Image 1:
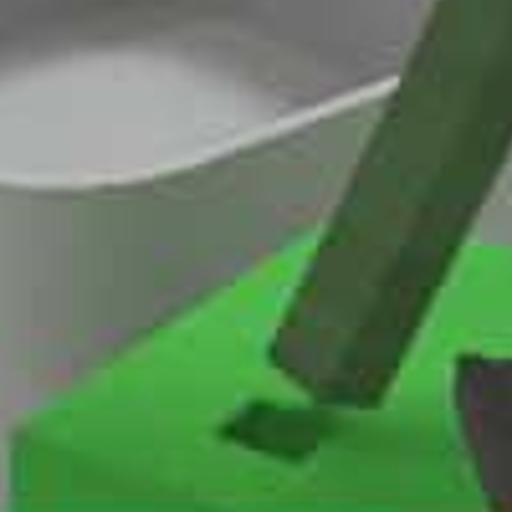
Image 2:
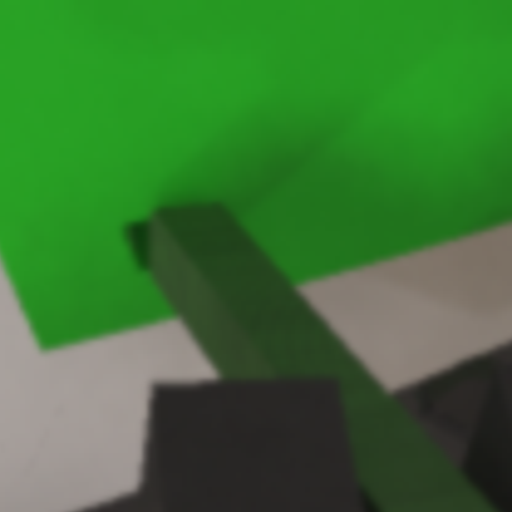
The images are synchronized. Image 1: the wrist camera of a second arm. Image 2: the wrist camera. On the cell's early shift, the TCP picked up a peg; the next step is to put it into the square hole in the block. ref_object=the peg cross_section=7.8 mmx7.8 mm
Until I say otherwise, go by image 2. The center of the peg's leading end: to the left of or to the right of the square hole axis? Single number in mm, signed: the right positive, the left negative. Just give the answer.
1.6

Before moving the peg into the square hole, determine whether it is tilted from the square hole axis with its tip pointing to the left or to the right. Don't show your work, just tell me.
left

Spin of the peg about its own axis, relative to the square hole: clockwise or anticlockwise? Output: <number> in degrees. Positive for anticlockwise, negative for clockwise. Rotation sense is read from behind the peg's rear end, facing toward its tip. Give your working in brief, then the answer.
Across its tip, its midline runs from (153, 240) to (213, 234)
Matched to the square hole, that would run from (154, 249) to (212, 225)
So it's rolled about 19° clockwise
So: -19

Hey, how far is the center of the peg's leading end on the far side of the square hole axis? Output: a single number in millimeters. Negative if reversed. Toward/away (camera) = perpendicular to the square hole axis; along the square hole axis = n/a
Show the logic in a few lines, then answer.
Image 2: tip at (183, 237), square hole at (169, 242)
Image 1: tip at (319, 386), square hole at (277, 427)
Let g be the gap along the axis, d the offset away from image 2's camera, and s the offset to the right in image 2
s ≈ 1.6 mm
In image 2 it looks -0.2 mm out along the axis: 0.74 g + 0.67 d = -0.2
In image 1 it looks 3.9 mm out along the axis: 0.87 g - 0.42 d - 0.24 s = 3.9
Solving: g = 3.1 mm, d = -3.7 mm
So: -3.7

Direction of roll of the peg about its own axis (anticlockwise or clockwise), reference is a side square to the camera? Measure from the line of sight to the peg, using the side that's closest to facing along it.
clockwise

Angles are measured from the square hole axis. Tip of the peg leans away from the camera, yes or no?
Yes

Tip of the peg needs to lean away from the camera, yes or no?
No
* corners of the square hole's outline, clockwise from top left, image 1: (211, 432), (259, 395), (342, 423), (296, 461)
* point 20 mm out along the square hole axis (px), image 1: (296, 212)
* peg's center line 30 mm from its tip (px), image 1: (479, 67)
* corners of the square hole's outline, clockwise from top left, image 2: (124, 227), (198, 207), (213, 256), (140, 275)
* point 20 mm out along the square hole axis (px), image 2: (200, 384)
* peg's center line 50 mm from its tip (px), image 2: (367, 472)
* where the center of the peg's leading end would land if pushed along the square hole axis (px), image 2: (179, 216)
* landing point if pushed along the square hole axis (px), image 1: (315, 417)

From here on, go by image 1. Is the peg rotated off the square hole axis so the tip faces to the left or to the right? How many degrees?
left, 20°

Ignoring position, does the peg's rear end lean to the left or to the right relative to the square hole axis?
right
